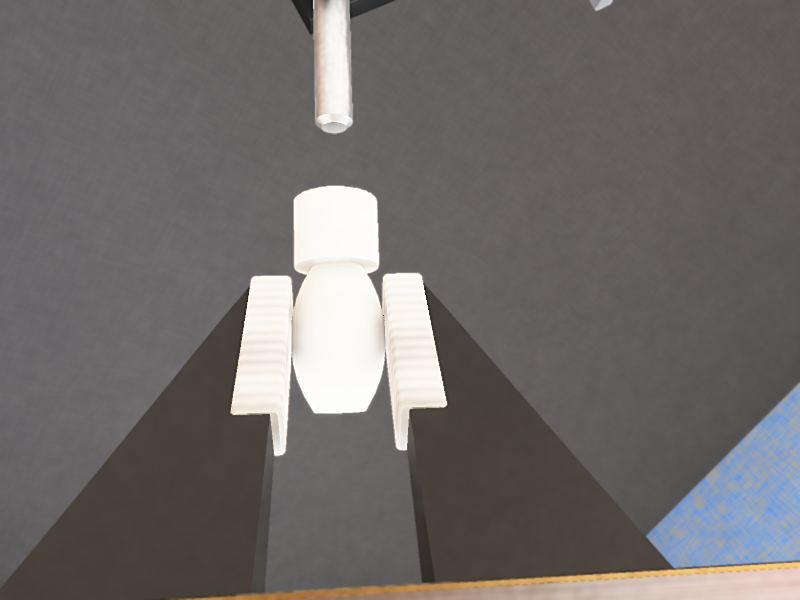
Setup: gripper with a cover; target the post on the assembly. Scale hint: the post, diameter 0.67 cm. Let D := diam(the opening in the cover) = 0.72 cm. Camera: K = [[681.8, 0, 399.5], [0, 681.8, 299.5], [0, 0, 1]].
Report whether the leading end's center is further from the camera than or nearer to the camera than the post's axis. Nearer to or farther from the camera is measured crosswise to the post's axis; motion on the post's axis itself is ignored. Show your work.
Leading end at [335, 200], post at [334, 127]
Gap along the axis ≈ 14.2 mm
Pushed straight on, it lands at [333, 123]
Its miss has a component of 4.3 px nearer to the camera
Scale that way ≈ 2.55 px/mm
Offset = 4.3 / 2.55 = 1.7 mm
So: nearer

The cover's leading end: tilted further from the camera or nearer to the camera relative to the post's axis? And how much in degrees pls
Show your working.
If it were straight, the cover would be seen about 70° from end-on
It's seen about 70° from end-on
Its tail end leans 70 - 70 = 0°
So: 0 deg

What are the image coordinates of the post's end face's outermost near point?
[333, 122]

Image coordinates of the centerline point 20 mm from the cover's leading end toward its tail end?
[337, 315]

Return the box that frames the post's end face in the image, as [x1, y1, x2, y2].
[321, 122, 346, 133]

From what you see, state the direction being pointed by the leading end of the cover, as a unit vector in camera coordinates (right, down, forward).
[-0.04, -0.98, 0.20]

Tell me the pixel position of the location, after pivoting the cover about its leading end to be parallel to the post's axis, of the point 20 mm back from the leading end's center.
[337, 315]

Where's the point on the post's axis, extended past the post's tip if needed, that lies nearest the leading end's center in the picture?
[335, 203]
